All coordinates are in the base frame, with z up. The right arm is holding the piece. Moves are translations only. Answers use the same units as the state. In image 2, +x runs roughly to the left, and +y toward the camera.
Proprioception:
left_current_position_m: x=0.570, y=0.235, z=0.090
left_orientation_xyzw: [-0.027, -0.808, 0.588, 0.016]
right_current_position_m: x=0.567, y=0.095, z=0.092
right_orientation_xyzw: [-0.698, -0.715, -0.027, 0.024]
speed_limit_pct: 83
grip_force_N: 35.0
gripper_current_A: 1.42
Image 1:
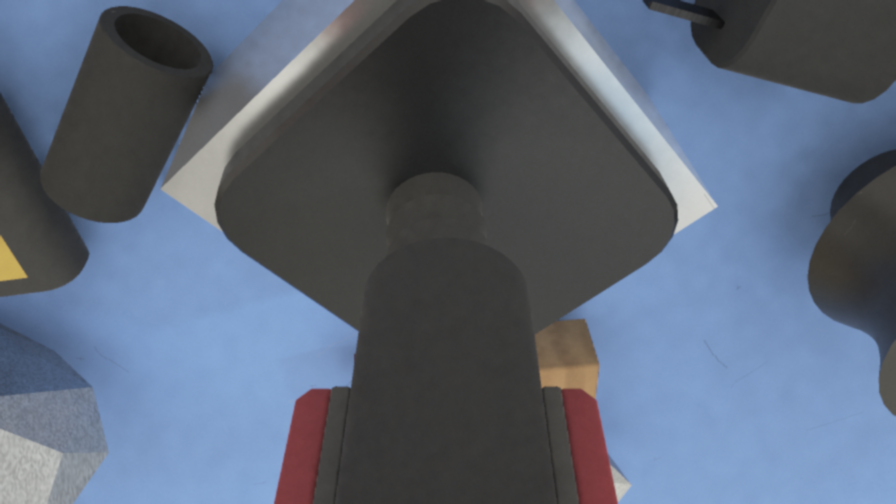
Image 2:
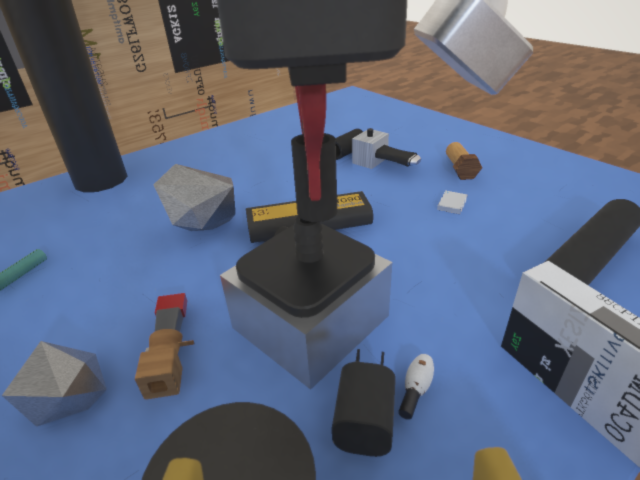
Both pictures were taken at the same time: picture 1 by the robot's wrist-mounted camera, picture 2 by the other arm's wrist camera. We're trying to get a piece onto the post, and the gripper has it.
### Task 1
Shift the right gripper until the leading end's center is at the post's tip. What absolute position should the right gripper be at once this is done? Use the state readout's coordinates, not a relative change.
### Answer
x=0.573, y=0.095, z=0.088
